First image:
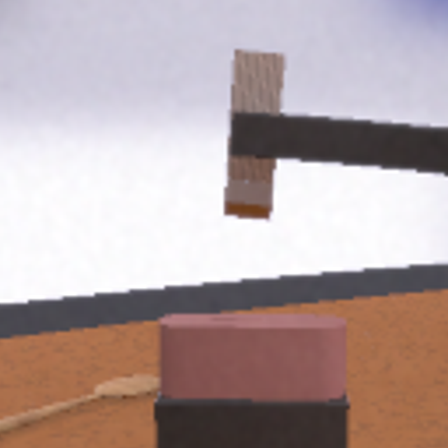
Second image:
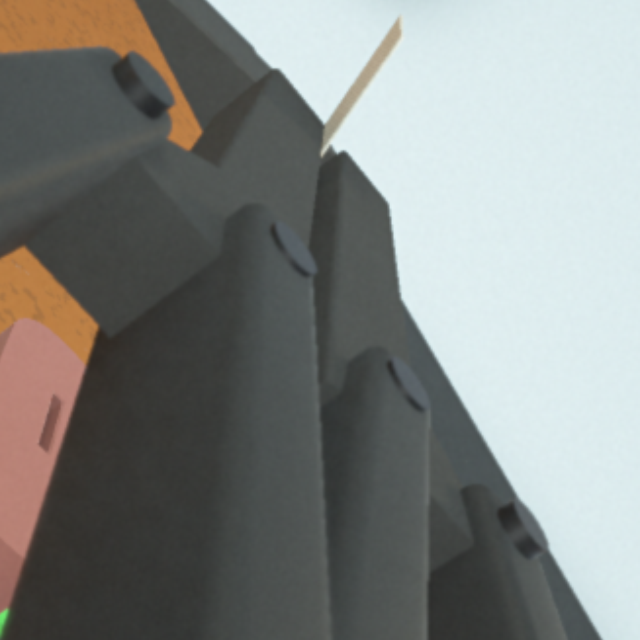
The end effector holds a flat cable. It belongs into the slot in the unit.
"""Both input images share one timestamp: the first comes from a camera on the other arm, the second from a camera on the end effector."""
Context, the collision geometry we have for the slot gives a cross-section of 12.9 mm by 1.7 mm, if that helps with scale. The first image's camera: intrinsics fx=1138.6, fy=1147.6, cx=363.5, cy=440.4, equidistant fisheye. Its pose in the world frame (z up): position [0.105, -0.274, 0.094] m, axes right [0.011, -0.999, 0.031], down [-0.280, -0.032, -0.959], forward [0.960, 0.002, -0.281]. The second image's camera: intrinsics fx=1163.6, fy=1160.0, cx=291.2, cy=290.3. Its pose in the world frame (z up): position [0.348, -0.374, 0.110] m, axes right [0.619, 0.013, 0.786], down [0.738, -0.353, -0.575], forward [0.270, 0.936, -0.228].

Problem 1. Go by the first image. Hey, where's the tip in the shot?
(247, 218)
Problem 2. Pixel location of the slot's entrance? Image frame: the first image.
(238, 319)
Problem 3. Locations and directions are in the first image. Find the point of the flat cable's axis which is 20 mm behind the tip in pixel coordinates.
(252, 141)
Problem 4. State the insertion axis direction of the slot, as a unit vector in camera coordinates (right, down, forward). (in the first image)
[-0.03, 0.96, 0.28]
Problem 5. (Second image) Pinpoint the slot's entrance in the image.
(52, 421)
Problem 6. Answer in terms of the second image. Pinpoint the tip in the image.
(201, 316)
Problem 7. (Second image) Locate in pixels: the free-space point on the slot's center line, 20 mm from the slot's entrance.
(171, 332)
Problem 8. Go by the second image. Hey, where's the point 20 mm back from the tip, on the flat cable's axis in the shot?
(290, 187)
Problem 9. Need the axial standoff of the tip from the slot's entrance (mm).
25
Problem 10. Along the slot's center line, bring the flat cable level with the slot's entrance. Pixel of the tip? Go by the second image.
(49, 428)
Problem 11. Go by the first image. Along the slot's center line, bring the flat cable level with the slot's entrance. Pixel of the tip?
(246, 319)
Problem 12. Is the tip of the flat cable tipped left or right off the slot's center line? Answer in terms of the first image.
Left
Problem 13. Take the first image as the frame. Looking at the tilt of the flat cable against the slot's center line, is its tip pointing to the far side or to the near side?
Far side
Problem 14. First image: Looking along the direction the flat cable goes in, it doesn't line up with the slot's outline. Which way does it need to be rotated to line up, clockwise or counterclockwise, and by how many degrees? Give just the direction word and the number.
counterclockwise 5
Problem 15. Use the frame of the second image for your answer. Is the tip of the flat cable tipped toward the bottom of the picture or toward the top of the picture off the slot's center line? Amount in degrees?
17° down
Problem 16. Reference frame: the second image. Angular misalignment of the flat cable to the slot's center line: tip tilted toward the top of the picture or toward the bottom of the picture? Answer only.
Down
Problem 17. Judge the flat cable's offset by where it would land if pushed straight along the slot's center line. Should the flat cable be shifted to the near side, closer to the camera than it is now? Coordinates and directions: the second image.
No
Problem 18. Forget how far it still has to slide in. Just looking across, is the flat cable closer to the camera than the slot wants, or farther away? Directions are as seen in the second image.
closer
